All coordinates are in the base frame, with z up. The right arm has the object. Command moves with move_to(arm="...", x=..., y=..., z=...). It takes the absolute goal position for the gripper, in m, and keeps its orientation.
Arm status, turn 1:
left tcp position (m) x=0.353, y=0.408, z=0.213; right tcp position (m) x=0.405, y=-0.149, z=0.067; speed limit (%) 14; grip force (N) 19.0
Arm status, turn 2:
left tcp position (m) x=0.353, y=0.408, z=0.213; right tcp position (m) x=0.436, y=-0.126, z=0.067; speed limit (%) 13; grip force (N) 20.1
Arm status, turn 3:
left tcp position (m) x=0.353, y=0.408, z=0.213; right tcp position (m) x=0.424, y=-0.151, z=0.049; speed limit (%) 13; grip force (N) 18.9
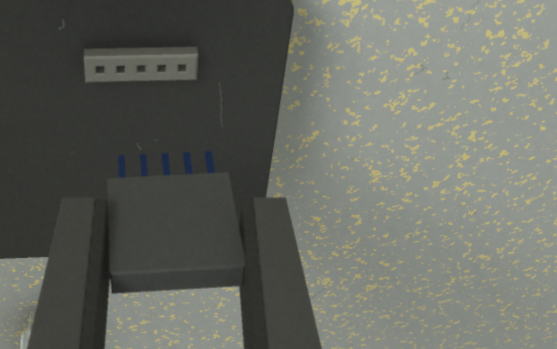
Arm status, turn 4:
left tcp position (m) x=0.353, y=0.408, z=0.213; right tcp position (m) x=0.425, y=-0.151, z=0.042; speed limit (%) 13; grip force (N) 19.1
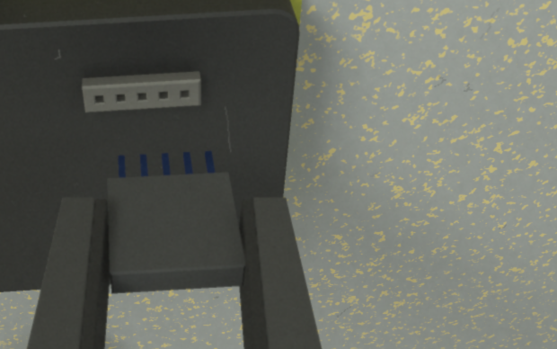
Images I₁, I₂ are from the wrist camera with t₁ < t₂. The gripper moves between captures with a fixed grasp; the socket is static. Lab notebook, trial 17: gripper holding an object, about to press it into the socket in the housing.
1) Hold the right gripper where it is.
move_to(arm="right", x=0.425, y=-0.151, z=0.042)
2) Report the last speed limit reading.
13%
